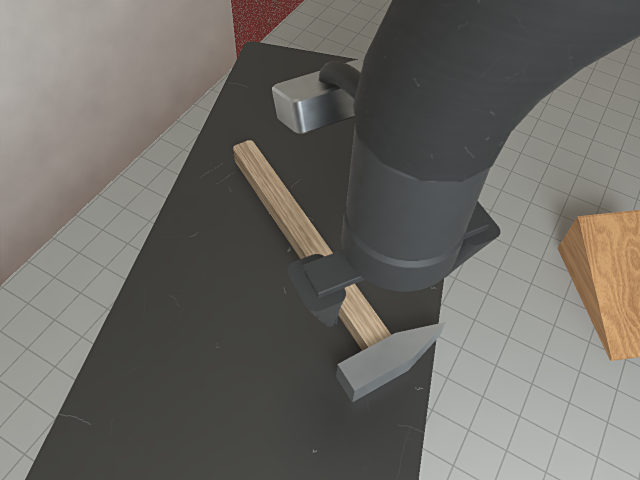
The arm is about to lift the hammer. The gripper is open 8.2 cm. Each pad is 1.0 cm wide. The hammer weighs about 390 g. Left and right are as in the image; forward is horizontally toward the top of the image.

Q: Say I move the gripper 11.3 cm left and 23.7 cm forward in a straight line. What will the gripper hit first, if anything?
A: Nothing
